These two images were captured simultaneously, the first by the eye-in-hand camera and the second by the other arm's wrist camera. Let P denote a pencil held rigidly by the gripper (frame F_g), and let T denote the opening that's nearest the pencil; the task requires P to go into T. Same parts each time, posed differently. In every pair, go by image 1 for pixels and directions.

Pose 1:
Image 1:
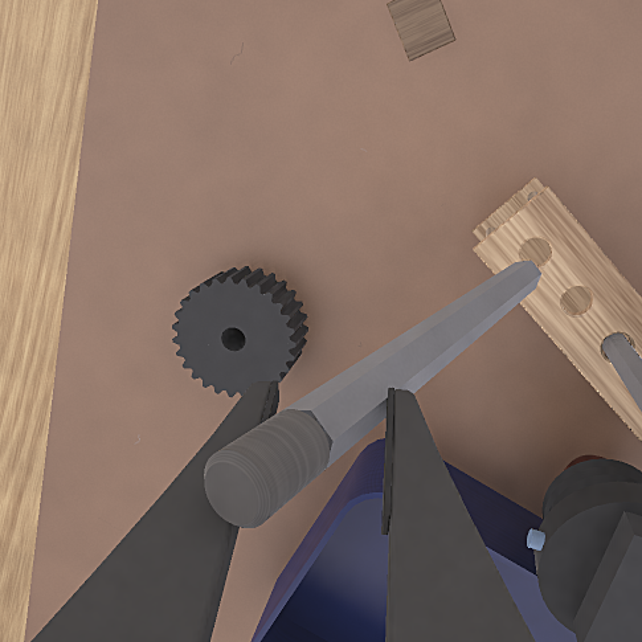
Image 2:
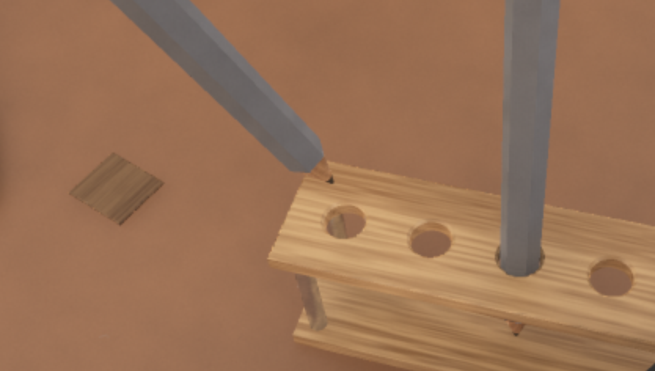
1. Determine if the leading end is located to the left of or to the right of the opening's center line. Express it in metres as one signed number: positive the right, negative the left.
-0.0014

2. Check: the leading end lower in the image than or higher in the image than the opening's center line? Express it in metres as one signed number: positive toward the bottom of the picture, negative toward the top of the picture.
0.0009

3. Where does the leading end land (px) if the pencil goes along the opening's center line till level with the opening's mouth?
(531, 255)

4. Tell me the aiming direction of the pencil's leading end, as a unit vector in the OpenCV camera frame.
[0.43, -0.22, 0.88]

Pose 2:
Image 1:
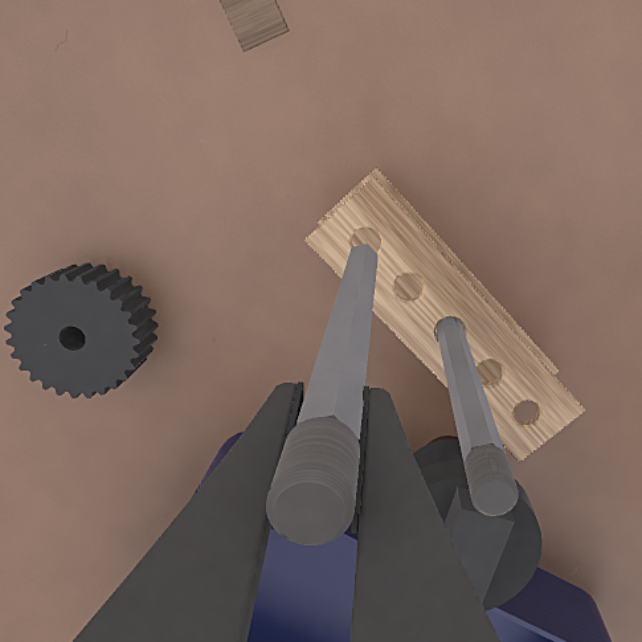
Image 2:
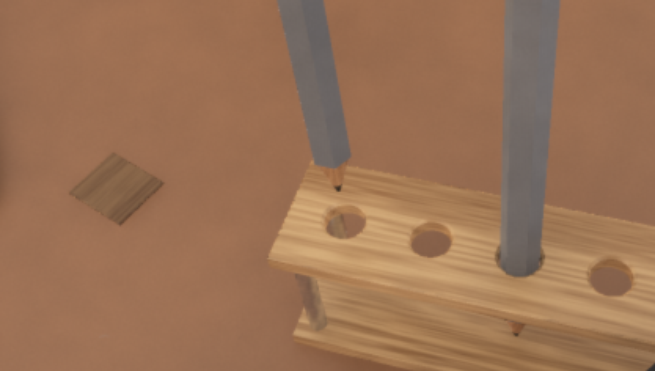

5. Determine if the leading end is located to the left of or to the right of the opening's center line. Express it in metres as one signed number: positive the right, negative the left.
0.0000

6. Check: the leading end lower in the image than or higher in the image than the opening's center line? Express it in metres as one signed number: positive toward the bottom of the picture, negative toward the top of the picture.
0.0000

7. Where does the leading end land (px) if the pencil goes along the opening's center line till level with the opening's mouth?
(366, 242)

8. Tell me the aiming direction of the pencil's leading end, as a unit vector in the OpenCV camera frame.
[-0.03, -0.27, 0.96]

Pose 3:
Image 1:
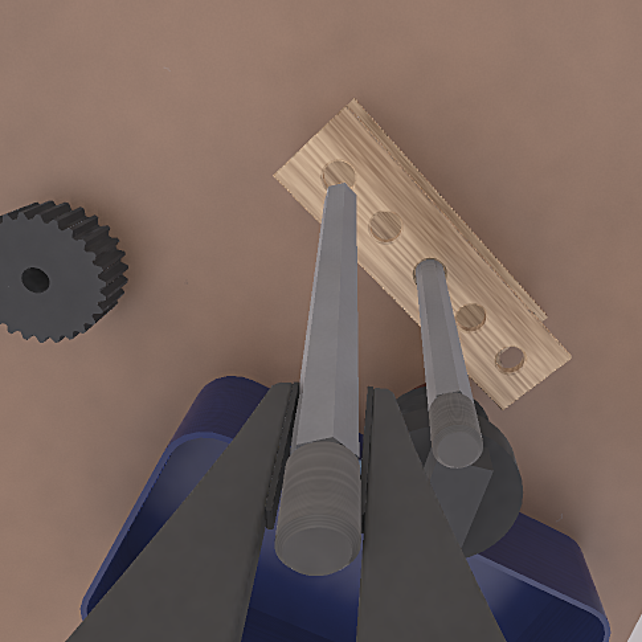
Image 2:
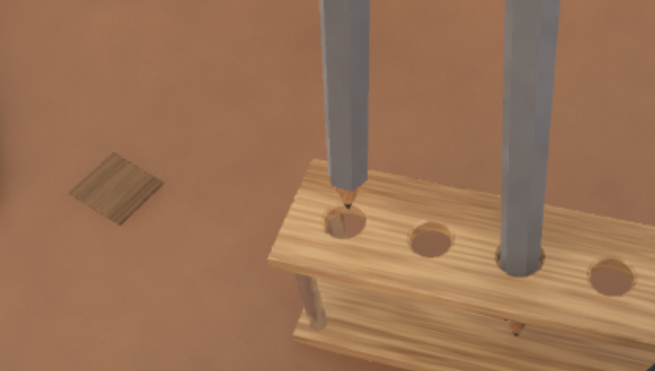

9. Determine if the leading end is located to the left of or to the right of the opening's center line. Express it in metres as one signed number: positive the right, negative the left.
0.0011

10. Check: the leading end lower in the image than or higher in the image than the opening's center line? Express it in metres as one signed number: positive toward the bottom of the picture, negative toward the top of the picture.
0.0010

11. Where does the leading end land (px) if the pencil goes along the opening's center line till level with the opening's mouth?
(342, 180)

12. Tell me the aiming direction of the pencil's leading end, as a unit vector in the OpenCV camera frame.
[-0.09, -0.45, 0.89]
